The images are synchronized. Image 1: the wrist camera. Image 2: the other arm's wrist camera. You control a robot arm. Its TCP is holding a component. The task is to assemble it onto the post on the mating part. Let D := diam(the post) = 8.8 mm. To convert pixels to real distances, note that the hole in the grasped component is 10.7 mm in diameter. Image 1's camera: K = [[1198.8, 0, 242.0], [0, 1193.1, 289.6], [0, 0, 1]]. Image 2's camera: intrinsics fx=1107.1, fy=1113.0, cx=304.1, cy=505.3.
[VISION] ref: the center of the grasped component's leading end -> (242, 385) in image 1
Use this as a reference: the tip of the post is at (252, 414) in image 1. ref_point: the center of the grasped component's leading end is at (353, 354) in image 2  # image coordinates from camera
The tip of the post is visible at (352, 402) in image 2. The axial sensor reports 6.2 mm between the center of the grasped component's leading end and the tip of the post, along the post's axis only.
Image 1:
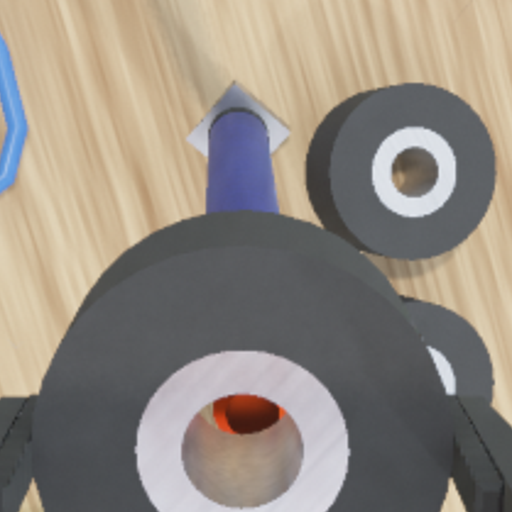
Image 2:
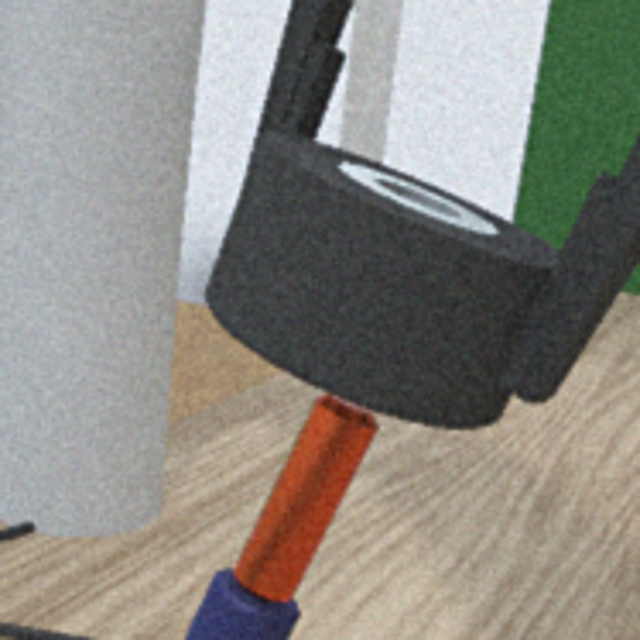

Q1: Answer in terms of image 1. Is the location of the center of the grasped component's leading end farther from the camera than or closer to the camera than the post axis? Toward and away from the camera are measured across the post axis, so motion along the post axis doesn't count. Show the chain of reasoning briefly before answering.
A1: Image 1: leading end at (242, 385), post at (252, 414)
Image 2: leading end at (353, 354), post at (352, 402)
Let g be the gap along the axis, d the offset away from image 1's camera, and s the offset to the right in image 1
s ≈ -0.9 mm
In image 1 it looks -3.0 mm out along the axis: 0.45 g + 0.89 d + 0.01 s = -3.0
In image 2 it looks 5.0 mm out along the axis: 0.98 g + 0.16 d + 0.09 s = 5.0
Solving: g = 6.2 mm, d = -6.5 mm
=> closer
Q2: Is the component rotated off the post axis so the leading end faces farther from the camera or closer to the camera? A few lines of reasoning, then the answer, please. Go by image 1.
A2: Leading end at (242, 385)
10 mm back along its center line: (242, 418)
If it were straight, that would be at (244, 430)
The difference has a component of 11.7 px closer to the camera
At about 9.44 px/mm, that's 11.7 / 9.44 = 1.2 mm
Its tail end leans asin(1.2 / 10) = 7° that way, so its leading end points farther from the camera
=> farther
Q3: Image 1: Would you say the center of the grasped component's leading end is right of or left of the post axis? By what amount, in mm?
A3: left, 0.9 mm
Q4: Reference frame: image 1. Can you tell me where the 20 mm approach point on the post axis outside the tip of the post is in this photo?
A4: (257, 509)
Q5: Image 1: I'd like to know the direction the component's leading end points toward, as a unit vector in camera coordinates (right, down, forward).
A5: [0.00, -0.23, 0.97]
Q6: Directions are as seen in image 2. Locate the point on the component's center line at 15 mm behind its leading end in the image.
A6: (405, 231)
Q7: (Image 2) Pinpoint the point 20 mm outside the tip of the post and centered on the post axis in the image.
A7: (427, 250)
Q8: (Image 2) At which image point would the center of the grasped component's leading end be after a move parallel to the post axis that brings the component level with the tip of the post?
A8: (330, 402)
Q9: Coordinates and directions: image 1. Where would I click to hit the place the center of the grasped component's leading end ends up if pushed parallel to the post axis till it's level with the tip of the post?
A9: (241, 360)
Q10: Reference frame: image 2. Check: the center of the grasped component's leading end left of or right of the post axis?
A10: left
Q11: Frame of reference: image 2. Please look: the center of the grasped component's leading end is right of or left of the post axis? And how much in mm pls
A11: left, 2.4 mm
